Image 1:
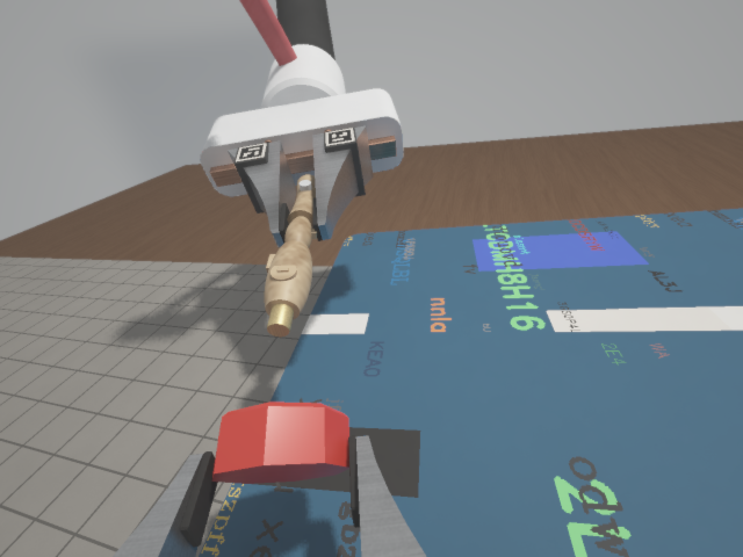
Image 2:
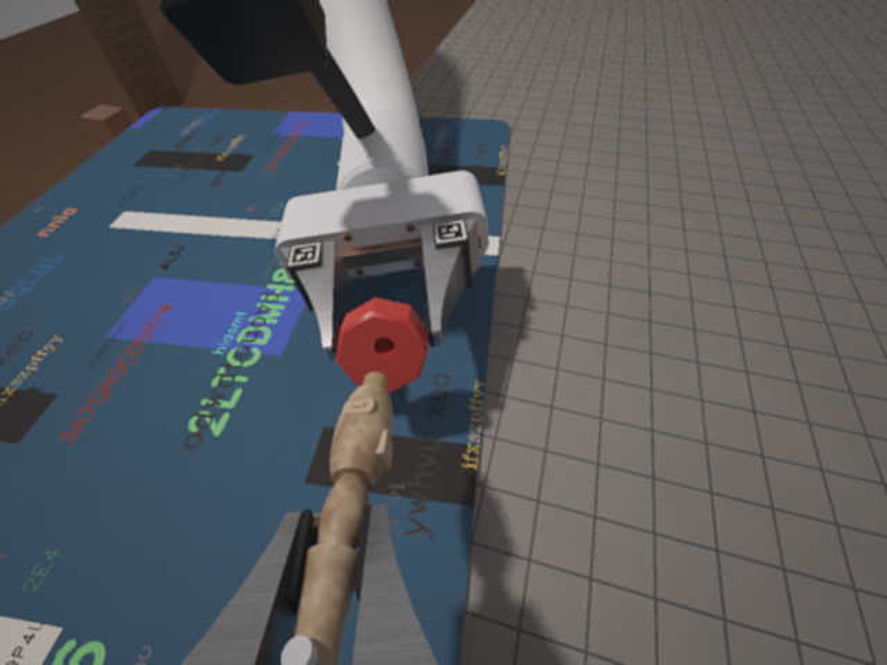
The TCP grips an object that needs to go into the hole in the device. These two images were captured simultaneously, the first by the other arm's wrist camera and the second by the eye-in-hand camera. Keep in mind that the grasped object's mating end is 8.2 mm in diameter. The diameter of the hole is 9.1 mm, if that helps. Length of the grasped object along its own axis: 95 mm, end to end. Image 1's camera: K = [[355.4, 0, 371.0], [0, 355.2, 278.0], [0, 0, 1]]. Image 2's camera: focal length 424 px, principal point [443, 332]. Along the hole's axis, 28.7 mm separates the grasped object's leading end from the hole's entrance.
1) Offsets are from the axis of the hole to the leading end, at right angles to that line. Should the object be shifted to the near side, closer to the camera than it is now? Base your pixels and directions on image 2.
No
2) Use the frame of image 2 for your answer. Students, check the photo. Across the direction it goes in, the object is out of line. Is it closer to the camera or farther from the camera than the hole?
Closer
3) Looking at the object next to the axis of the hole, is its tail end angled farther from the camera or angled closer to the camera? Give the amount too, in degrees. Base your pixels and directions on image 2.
11° farther
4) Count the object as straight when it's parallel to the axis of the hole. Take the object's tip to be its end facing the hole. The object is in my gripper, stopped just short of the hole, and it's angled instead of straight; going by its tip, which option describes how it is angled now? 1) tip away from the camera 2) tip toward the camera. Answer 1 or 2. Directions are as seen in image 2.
2
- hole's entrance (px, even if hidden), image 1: [274, 415]
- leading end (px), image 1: [278, 330]
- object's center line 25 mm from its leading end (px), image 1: [289, 279]
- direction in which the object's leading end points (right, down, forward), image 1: [0.00, 0.72, -0.70]
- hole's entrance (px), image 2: [384, 346]
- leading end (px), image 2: [375, 379]
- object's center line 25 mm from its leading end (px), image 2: [363, 434]
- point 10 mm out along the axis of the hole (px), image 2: [382, 358]
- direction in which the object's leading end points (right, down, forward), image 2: [0.03, -0.60, 0.80]
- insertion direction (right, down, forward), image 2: [-0.02, -0.45, 0.89]
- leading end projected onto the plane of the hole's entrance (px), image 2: [383, 342]
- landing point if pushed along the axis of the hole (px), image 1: [272, 414]
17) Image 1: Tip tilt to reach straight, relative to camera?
8° away from the camera.
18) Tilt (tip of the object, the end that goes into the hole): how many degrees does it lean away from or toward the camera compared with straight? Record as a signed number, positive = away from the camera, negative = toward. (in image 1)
-8°
